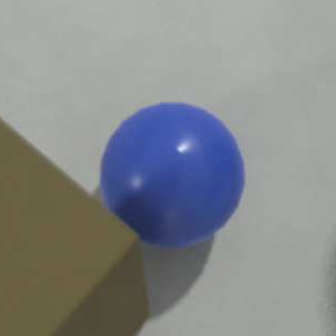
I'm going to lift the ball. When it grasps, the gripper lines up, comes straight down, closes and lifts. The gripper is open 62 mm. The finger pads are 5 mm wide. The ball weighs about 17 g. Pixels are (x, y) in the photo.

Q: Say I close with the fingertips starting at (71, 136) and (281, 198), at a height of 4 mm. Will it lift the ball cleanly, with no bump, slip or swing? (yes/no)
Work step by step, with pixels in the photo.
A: Way in: clear.
The fingers overlap it by 34 mm from their tips.
Width at the pads: 36 mm
Once gripped, the pads press on it about 20° from head-on.
Weight: about 17 g
Center of mass: (172, 175), 6 mm horizontally from the middle of where it's gripped
The pads can hold that.
Answer: yes
